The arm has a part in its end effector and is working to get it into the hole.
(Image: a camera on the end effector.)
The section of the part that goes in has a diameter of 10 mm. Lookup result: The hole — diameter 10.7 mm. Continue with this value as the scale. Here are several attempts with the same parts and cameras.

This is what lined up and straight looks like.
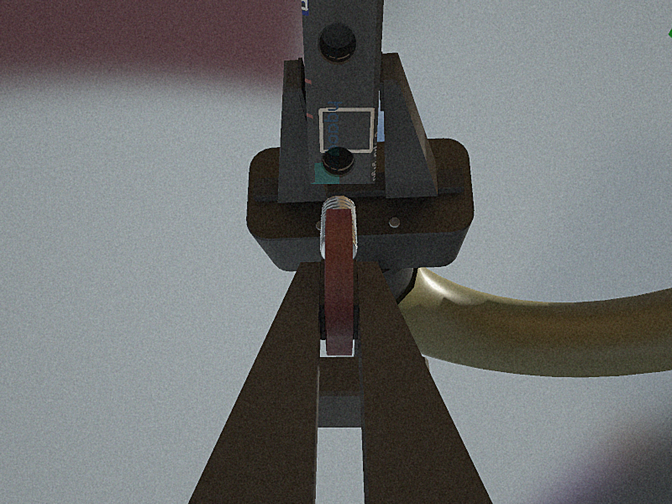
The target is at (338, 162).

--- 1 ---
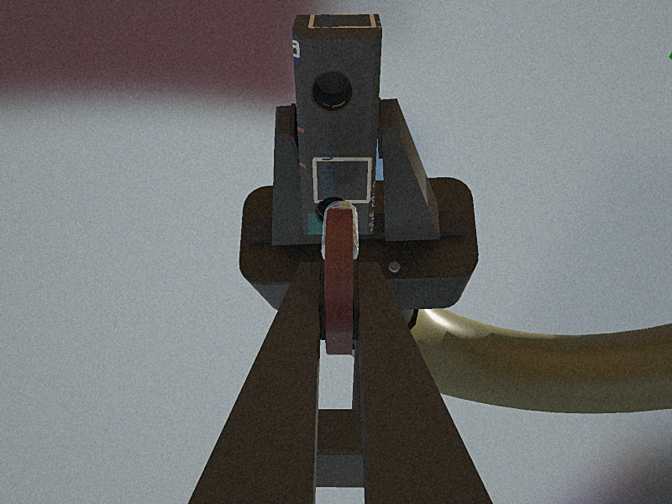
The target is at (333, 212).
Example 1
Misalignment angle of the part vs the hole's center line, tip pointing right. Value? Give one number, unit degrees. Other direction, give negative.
+1
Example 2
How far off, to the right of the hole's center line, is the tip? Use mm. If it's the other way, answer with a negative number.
+2.1
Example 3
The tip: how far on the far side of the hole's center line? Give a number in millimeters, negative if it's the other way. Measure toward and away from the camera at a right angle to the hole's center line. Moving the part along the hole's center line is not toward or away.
-4.7
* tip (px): (340, 214)

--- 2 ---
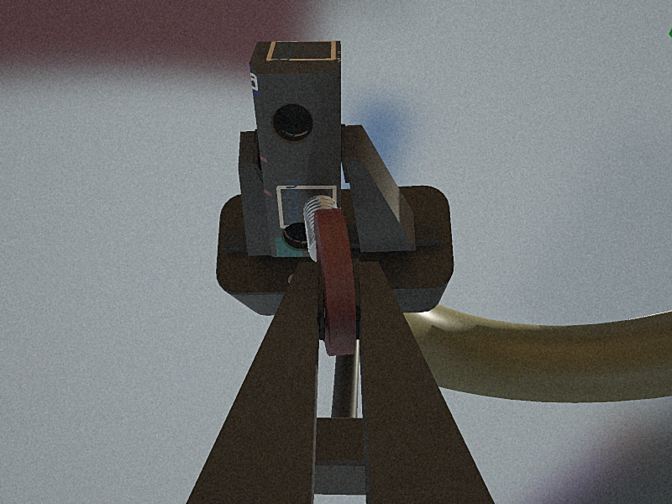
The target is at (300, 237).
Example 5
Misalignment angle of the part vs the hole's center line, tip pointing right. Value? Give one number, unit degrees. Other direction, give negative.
-7
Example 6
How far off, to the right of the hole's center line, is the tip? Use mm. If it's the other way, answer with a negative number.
+5.3
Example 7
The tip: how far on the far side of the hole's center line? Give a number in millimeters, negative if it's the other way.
-13.7
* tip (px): (320, 208)
